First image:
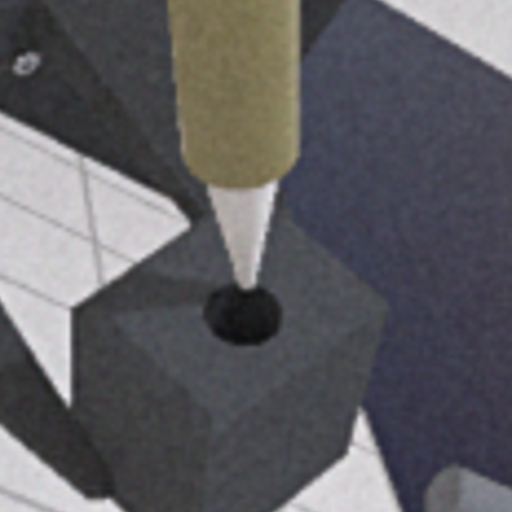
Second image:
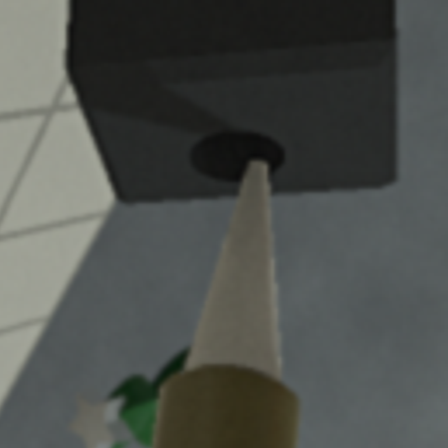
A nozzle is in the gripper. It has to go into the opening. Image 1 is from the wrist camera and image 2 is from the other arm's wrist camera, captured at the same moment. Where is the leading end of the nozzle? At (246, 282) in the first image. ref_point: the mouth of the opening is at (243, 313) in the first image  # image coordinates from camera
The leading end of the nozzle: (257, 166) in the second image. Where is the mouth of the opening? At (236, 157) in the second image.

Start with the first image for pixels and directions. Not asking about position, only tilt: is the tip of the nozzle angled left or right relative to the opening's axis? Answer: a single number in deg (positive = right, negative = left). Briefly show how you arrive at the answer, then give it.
Tip at (246, 282)
30 mm back along its center line: (239, 129)
If it were straight, that would be at (270, 128)
The difference has a component of 30.5 px left
At about 8.7 px/mm, that's 30.5 / 8.7 = 3.5 mm
Its rear end leans asin(3.5 / 30) = 7° that way, so its tip points right
Final answer: 7

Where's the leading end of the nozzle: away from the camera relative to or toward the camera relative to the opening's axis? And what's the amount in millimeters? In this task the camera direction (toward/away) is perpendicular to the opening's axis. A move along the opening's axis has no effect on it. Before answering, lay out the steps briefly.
The first image: tip at (246, 282), opening at (243, 313)
The second image: tip at (257, 166), opening at (236, 157)
Let g be the gap along the axis, d the offset away from the first image's camera, and s the offset to the right in the first image
s ≈ -0.1 mm
In the first image it looks 4.2 mm out along the axis: 0.59 g + 0.81 d = 4.2
In the second image it looks 0.9 mm out along the axis: 0.85 g - 0.37 d + 0.36 s = 0.9
Solving: g = 2.5 mm, d = 3.3 mm
Final answer: 3.3 mm away

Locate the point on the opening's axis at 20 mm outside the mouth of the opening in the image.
(258, 218)

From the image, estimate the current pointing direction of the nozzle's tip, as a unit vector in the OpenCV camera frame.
[0.11, 0.59, 0.80]

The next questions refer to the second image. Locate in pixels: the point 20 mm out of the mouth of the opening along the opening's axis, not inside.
(235, 327)

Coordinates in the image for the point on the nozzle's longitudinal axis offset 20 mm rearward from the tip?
(237, 334)

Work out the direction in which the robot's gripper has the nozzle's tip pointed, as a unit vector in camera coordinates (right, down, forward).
[0.15, -0.89, 0.43]

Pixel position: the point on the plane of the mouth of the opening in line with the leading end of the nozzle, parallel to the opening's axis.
(257, 144)

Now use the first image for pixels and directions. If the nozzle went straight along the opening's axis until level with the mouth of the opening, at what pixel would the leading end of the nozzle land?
(245, 293)
